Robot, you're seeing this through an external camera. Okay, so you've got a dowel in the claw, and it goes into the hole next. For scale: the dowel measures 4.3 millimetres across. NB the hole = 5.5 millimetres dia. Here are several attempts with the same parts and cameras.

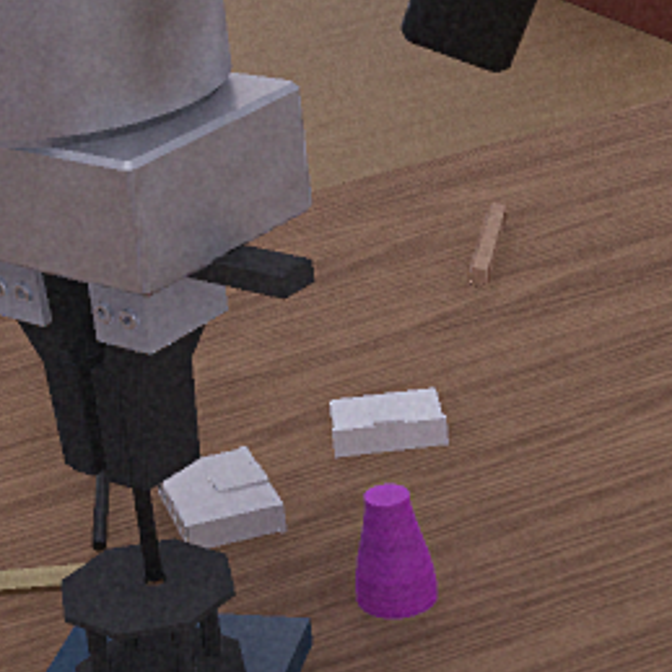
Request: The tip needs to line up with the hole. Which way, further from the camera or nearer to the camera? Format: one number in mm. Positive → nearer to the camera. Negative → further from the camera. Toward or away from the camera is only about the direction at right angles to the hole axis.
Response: 0.0

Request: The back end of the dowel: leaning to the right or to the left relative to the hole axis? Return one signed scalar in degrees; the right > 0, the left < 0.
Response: 0
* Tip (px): (154, 578)
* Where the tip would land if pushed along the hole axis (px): (155, 579)
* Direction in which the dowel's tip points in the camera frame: [0.13, 0.91, 0.38]

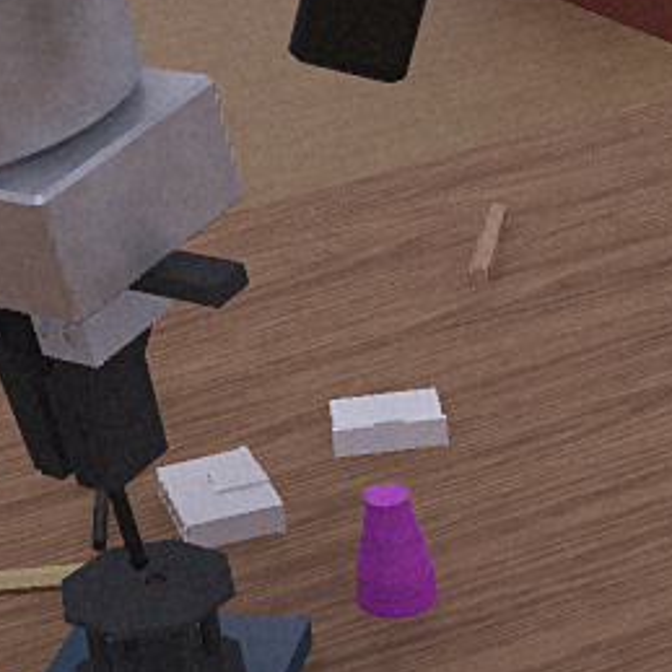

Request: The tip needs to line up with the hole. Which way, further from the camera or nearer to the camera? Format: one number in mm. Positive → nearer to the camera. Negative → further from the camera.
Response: -2.5

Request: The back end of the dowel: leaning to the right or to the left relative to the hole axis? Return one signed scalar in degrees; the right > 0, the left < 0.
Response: -7
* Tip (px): (140, 566)
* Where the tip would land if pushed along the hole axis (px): (143, 586)
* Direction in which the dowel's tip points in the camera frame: [0.25, 0.85, 0.46]

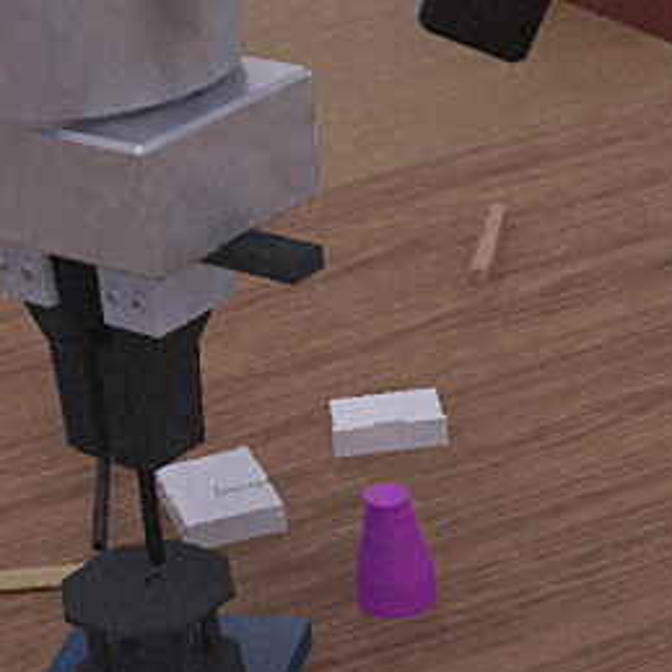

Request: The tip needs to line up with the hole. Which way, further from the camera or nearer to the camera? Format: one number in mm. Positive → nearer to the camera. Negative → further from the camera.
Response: 0.8

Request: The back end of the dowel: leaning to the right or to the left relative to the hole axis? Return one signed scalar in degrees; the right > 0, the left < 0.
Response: 1
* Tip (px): (157, 563)
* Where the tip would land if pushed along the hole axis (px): (159, 576)
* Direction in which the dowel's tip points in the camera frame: [0.11, 0.92, 0.36]

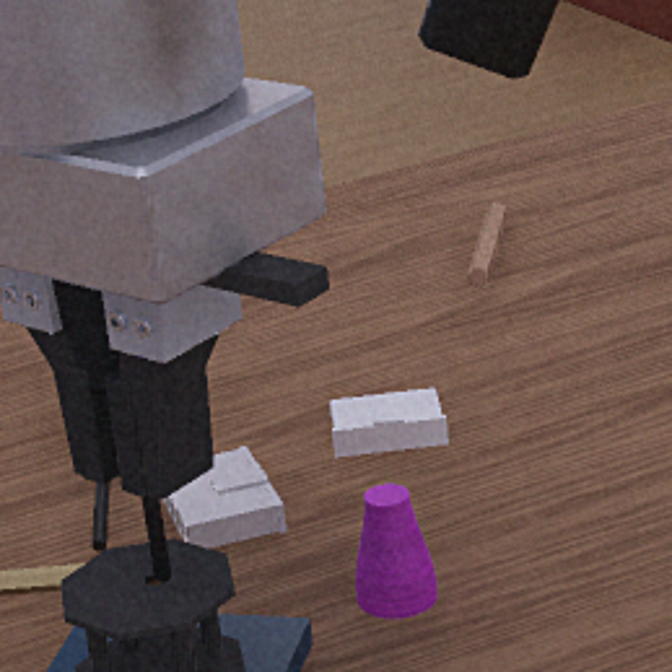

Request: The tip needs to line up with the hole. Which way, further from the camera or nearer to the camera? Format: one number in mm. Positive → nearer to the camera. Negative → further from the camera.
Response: -0.9

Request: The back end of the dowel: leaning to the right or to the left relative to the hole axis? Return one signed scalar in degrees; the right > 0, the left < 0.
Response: -1
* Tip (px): (163, 578)
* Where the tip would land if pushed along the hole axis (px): (163, 579)
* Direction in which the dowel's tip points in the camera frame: [0.13, 0.87, 0.48]

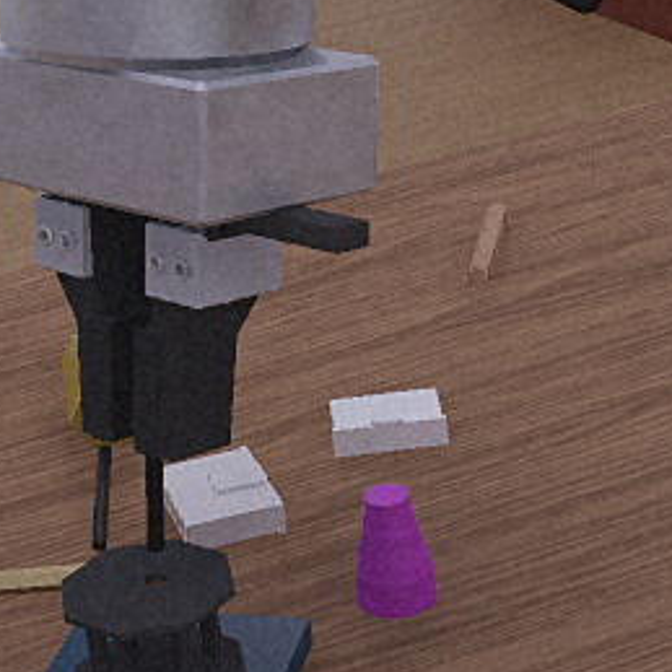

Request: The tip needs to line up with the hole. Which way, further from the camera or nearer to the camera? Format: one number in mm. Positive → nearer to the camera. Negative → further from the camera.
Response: -2.4

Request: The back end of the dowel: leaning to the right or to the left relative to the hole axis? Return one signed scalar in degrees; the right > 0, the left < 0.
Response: 6
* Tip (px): (156, 549)
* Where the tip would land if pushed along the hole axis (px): (161, 583)
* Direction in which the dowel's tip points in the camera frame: [0.02, 0.87, 0.49]

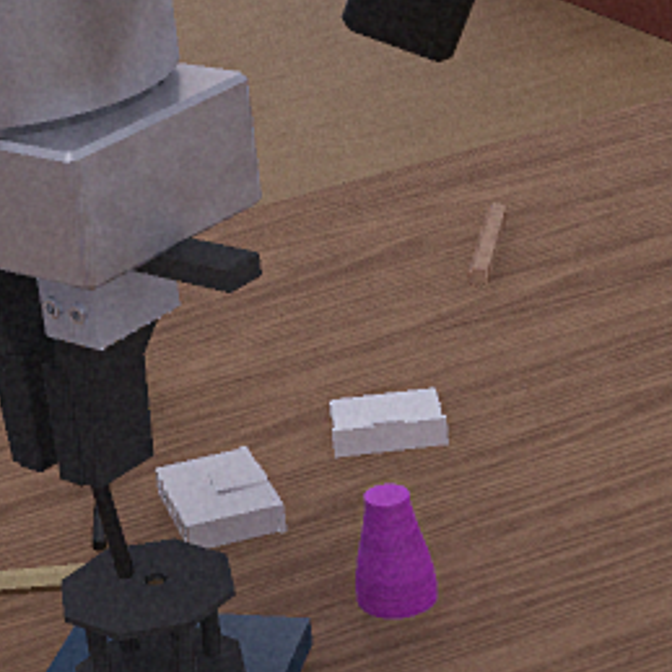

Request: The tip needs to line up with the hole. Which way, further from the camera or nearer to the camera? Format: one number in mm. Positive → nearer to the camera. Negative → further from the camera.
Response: -6.8

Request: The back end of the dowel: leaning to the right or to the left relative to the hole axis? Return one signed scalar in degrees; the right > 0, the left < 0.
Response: -7
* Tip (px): (126, 575)
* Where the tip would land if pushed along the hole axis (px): (130, 597)
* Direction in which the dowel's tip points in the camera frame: [0.25, 0.90, 0.37]

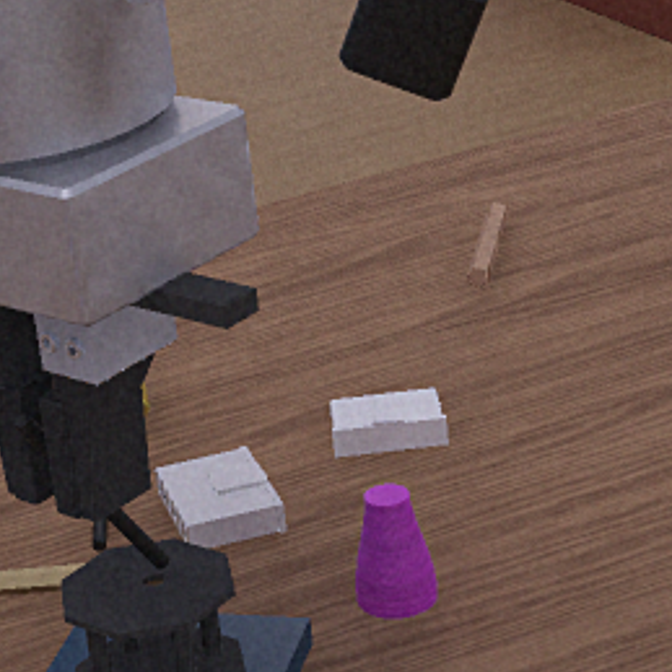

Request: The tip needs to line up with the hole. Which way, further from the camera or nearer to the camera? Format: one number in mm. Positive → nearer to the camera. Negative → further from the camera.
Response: -2.6

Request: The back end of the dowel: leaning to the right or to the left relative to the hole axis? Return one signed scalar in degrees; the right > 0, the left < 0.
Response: -27
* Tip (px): (163, 563)
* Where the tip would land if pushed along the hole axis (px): (166, 582)
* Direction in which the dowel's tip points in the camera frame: [0.54, 0.61, 0.58]

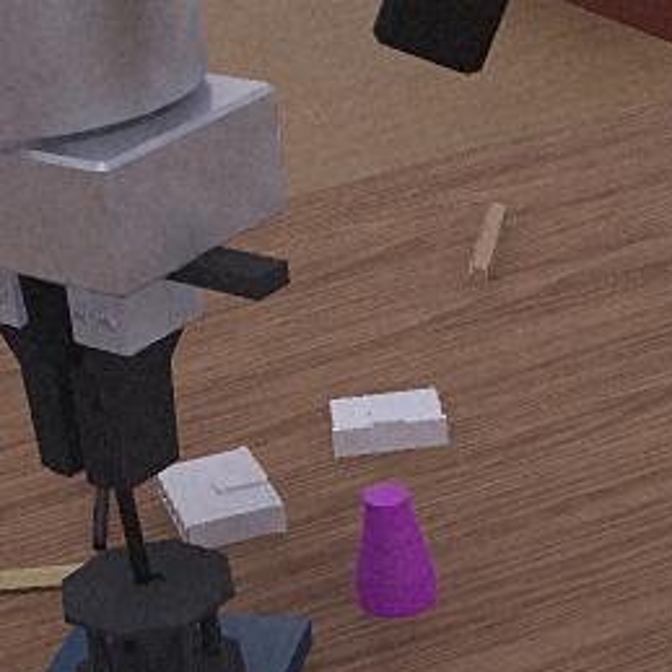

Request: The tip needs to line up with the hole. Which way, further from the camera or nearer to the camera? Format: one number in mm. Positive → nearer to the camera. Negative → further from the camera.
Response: -1.3

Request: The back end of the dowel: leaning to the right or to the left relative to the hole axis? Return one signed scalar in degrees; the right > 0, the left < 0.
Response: -3
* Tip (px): (143, 581)
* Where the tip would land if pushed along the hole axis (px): (144, 583)
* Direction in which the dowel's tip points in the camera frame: [0.19, 0.92, 0.35]
